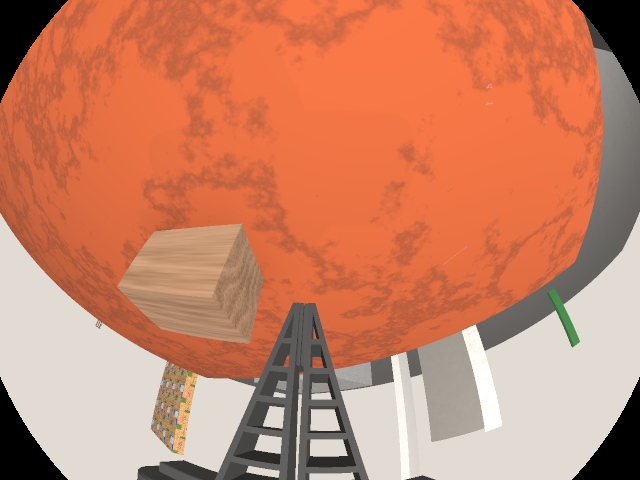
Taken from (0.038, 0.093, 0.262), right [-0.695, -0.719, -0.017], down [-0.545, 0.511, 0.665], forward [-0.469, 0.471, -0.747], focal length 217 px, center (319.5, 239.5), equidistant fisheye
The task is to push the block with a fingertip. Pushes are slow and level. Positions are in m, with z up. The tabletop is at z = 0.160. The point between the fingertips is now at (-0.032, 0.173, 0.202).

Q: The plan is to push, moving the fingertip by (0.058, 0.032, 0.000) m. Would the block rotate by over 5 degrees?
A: Yes.
